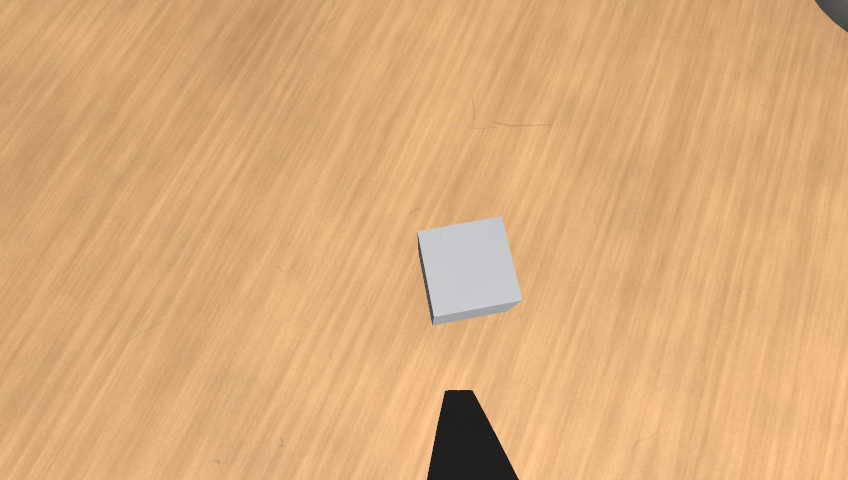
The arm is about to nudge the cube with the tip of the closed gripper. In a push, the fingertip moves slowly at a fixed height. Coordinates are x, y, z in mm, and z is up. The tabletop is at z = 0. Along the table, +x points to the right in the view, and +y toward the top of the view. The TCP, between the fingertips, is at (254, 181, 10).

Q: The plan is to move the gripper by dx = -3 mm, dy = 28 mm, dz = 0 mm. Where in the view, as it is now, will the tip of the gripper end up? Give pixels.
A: (445, 302)

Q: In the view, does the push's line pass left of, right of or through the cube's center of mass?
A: Left of it

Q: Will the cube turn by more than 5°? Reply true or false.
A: true

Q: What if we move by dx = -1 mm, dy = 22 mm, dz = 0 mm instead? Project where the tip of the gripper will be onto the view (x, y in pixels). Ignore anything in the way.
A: (452, 322)
